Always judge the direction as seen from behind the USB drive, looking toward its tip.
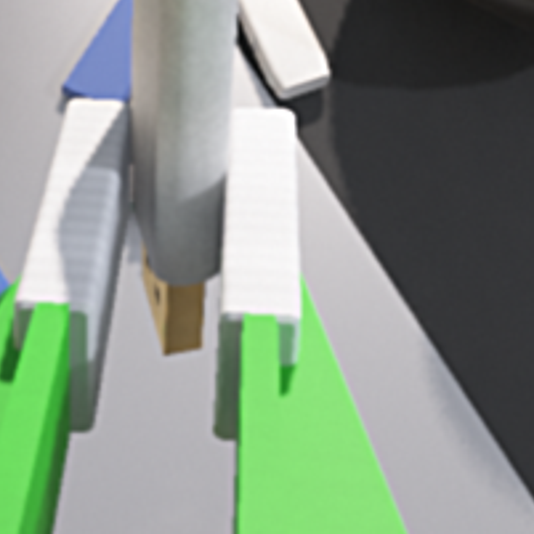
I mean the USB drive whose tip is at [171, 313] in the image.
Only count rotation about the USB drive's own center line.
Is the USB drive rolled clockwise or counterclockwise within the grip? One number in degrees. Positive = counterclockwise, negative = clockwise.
17
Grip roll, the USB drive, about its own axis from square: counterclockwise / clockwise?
Counterclockwise
